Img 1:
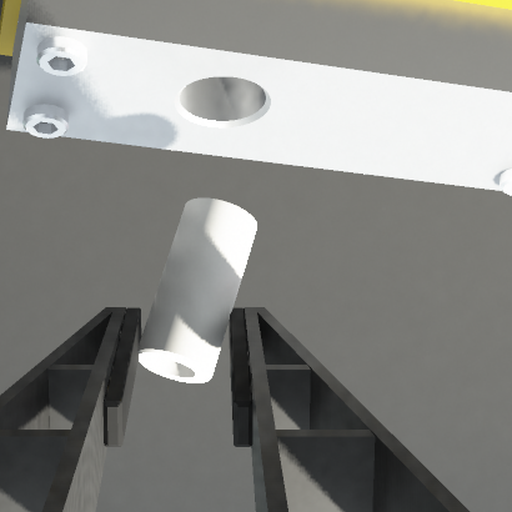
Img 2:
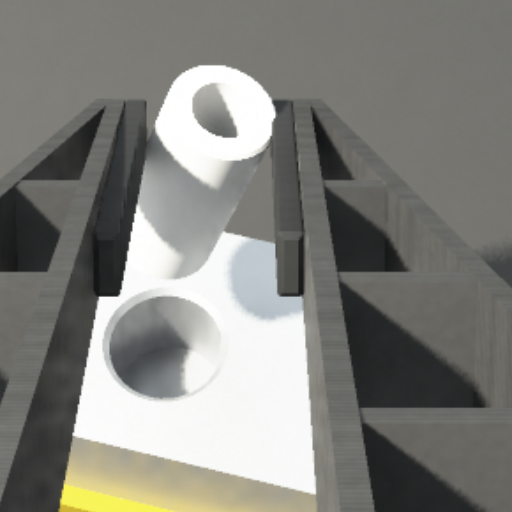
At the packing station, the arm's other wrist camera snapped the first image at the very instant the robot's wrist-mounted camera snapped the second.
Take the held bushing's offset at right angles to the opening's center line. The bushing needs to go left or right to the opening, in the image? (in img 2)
Left

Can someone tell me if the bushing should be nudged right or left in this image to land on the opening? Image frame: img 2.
It should be nudged left.

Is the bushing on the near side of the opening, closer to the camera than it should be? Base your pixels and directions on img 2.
No

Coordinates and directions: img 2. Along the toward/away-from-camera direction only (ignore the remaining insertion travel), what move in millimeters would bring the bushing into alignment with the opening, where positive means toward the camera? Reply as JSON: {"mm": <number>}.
{"mm": 4.4}

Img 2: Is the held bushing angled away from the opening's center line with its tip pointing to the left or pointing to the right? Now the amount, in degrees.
16° left
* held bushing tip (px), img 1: (220, 217)
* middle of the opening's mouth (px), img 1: (222, 103)
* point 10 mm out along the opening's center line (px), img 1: (223, 162)
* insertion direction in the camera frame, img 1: [0.00, -0.91, 0.42]
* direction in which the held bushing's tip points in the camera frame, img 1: [0.28, -0.88, 0.39]
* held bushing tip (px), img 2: (163, 234)
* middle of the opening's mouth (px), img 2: (165, 343)
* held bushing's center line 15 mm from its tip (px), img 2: (199, 159)
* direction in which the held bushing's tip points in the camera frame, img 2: [-0.28, 0.59, 0.75]
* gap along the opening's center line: 16.6 mm
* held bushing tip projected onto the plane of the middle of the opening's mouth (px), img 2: (169, 308)
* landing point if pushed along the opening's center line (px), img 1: (220, 118)

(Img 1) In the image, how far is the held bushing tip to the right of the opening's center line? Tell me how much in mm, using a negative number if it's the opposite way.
-0.3
